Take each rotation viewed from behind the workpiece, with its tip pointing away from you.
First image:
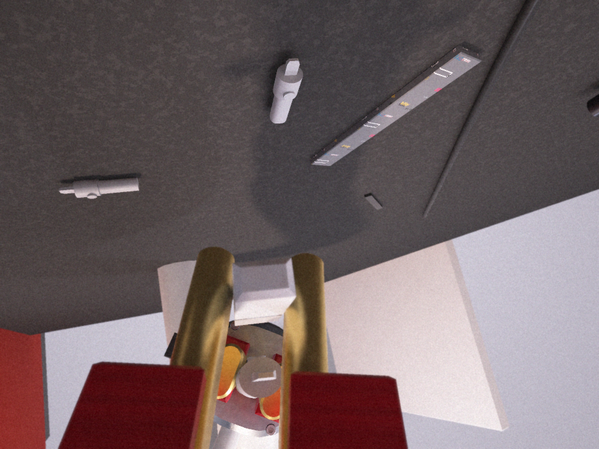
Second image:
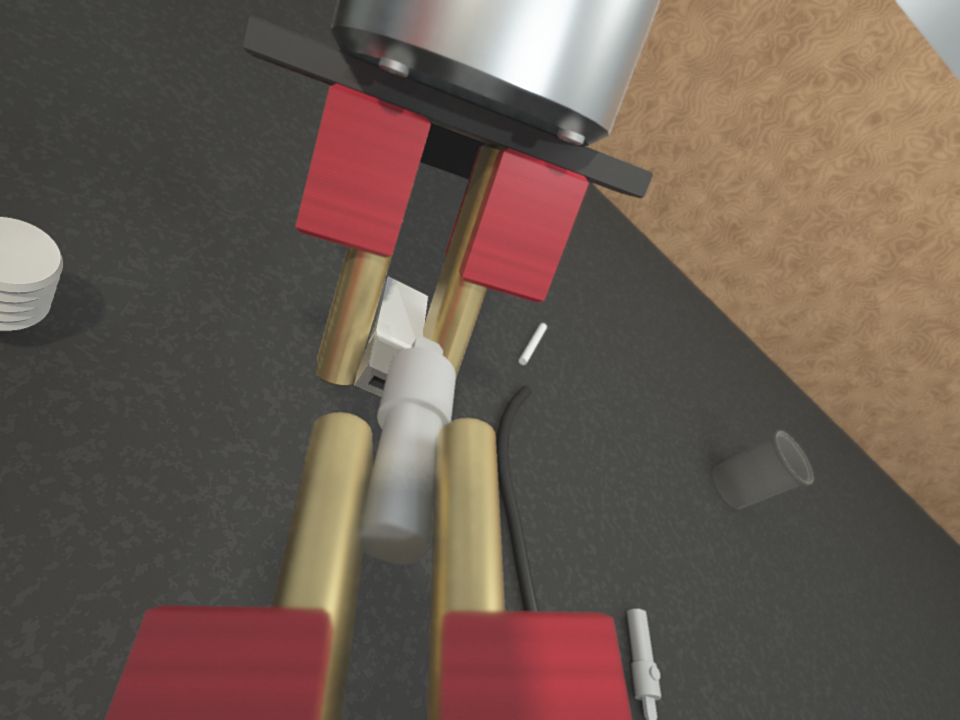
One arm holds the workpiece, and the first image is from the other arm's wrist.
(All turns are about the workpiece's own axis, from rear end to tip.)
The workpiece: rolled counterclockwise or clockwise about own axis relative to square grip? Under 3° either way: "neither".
Clockwise
